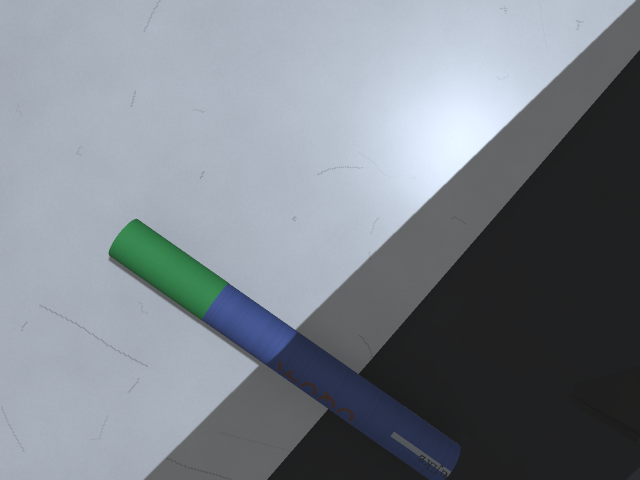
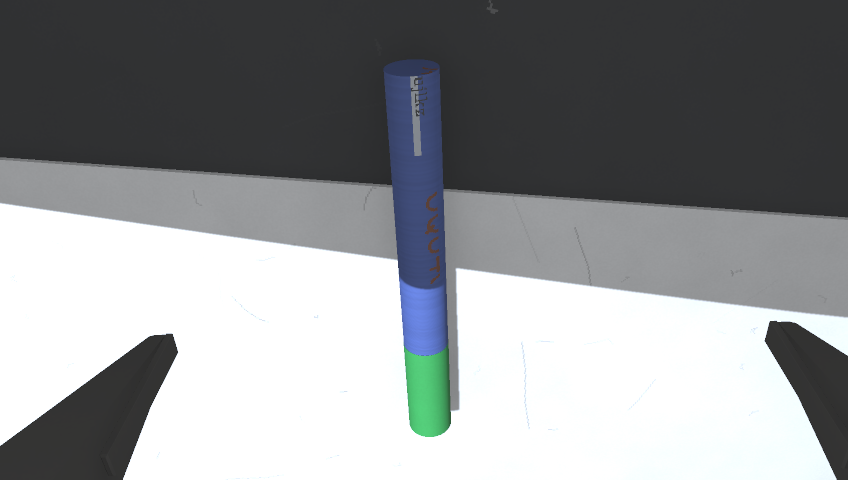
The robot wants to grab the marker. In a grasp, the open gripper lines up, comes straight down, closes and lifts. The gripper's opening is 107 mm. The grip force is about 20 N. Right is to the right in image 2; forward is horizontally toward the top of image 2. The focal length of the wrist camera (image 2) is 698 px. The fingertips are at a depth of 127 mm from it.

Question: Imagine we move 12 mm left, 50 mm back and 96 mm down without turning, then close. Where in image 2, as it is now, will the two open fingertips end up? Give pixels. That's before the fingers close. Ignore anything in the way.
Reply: (262, 273) and (579, 265)

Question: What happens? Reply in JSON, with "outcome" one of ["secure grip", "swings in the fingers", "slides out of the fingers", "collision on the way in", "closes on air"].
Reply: {"outcome": "secure grip"}
